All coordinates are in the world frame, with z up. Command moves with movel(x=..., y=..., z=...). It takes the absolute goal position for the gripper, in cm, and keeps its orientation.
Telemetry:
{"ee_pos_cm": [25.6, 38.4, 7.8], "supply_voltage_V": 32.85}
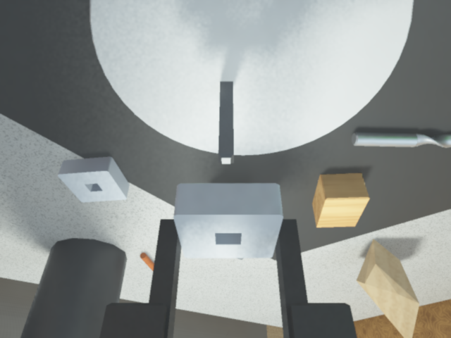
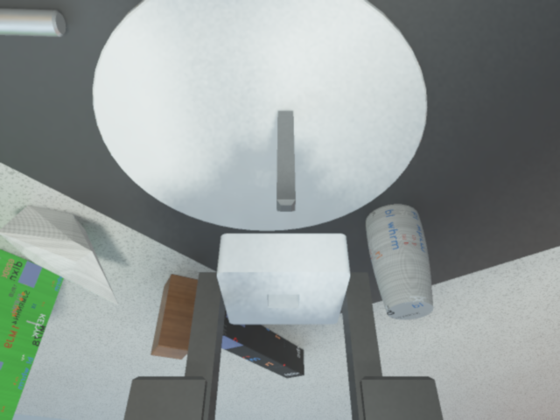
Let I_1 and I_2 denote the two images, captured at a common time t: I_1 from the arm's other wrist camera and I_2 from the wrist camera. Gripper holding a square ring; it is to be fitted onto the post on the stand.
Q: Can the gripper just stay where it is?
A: movel(x=25.6, y=38.4, z=7.8)

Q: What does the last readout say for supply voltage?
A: 32.85 V

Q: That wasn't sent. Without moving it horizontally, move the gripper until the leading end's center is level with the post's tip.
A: movel(x=25.6, y=38.4, z=5.7)
